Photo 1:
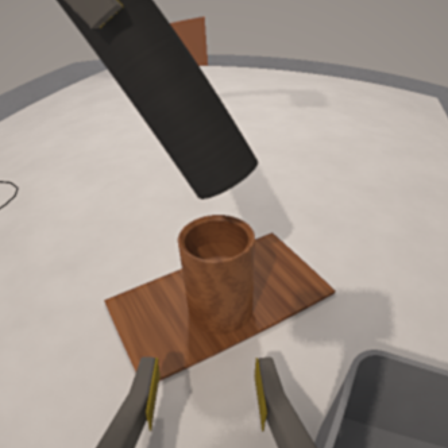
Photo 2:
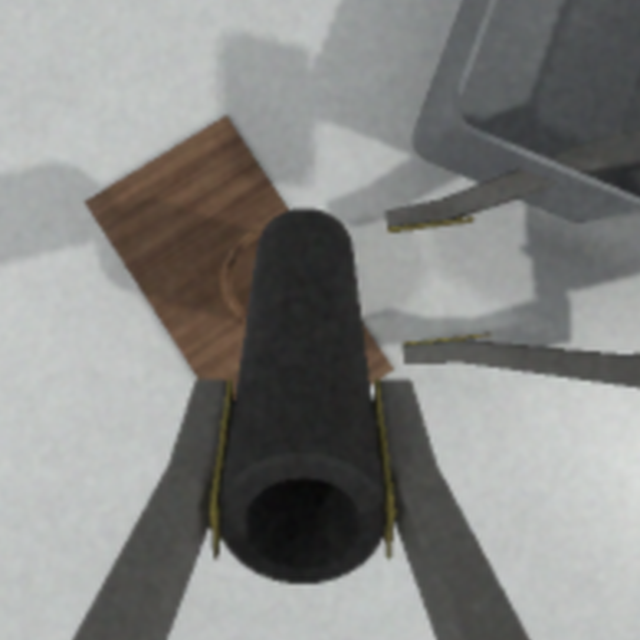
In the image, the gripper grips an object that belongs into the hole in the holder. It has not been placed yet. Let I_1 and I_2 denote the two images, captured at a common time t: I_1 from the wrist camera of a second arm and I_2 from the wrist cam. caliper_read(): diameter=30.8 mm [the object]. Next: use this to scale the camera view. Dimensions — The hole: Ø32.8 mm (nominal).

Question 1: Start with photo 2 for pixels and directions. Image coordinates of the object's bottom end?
(305, 252)
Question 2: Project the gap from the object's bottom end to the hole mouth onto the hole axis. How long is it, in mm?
36.4 mm
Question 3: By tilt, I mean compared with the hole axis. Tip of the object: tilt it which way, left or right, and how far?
7° to the left
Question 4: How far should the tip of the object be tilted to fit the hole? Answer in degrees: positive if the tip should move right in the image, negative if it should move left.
-7°
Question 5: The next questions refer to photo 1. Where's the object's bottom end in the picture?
(227, 178)
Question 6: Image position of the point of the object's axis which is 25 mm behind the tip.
(196, 129)
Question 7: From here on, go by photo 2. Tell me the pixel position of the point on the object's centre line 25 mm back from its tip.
(304, 289)
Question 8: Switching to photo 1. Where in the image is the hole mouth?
(216, 236)
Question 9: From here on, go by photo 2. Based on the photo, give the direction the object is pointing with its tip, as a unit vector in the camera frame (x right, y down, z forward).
[0.00, -0.36, 0.93]
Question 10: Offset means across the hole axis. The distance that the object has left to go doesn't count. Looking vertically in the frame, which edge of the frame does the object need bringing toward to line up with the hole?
The bottom edge
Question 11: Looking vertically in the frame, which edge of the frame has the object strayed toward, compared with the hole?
The top edge
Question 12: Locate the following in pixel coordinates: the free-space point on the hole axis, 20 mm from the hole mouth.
(283, 276)
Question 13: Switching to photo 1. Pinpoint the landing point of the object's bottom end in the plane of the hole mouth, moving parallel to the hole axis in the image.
(229, 242)
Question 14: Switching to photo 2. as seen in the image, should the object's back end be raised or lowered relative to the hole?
it should be raised.
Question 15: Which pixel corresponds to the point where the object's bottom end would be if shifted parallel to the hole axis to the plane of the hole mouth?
(292, 259)
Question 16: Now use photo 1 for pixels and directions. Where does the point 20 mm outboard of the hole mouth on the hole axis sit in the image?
(214, 202)
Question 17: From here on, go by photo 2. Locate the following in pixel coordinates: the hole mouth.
(277, 278)
